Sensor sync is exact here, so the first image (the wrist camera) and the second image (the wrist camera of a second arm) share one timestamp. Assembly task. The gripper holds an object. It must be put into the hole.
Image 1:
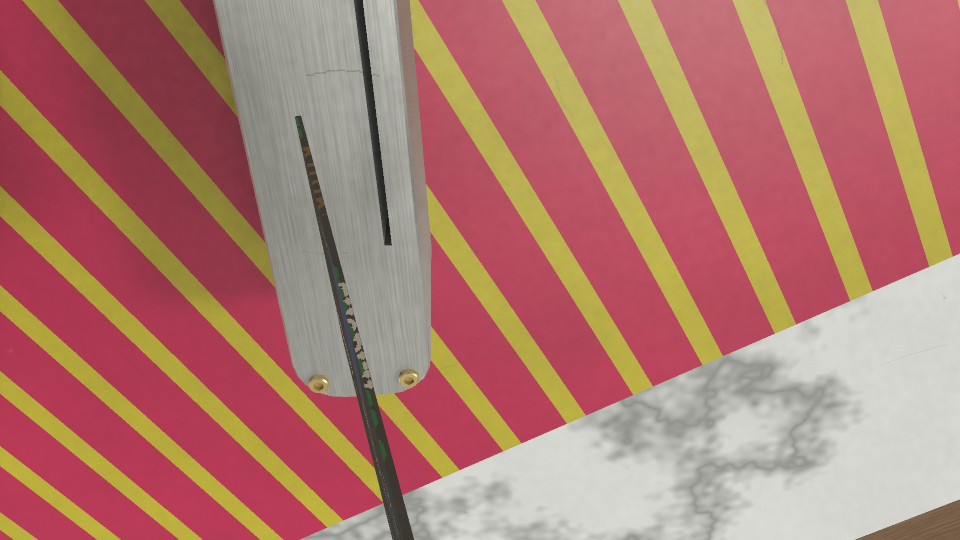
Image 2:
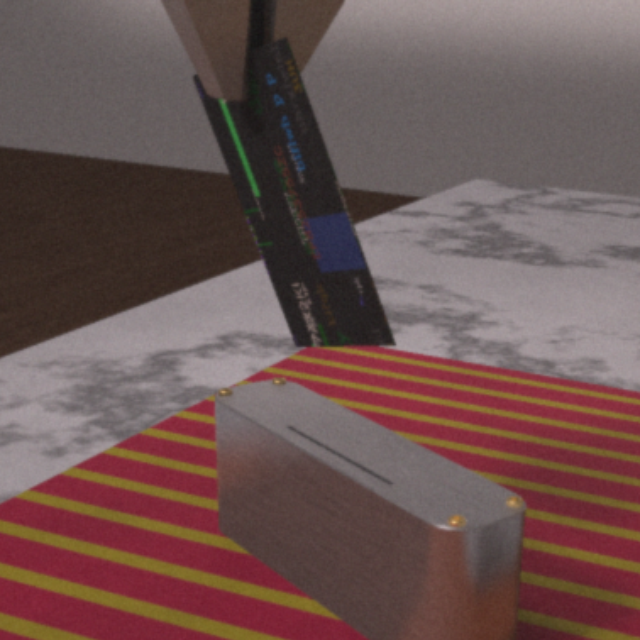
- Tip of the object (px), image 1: (324, 244)
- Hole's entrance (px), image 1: (373, 124)
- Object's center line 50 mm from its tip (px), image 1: (394, 517)
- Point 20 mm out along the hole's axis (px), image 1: (366, 172)
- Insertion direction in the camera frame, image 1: [-0.05, -0.56, 0.83]
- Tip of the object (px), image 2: (343, 346)
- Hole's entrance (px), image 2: (336, 453)
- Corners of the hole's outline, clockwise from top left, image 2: (286, 427), (290, 426), (393, 483), (388, 484)
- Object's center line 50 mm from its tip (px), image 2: (283, 184)
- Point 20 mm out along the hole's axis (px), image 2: (337, 390)
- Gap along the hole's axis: 30.4 mm
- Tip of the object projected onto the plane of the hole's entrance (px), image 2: (342, 441)
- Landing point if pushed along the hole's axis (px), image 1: (341, 161)
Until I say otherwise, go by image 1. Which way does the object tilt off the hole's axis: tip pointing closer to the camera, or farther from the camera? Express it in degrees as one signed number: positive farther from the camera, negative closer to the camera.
-11
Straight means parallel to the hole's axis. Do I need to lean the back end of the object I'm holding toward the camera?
Yes.
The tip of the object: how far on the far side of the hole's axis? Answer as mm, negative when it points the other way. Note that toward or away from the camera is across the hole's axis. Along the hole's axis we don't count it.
9.0
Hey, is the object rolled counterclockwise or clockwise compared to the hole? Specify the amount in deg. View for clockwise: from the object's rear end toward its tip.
0 degrees
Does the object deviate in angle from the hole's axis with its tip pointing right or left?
Left
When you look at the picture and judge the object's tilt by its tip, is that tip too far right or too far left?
The tip is too far left.
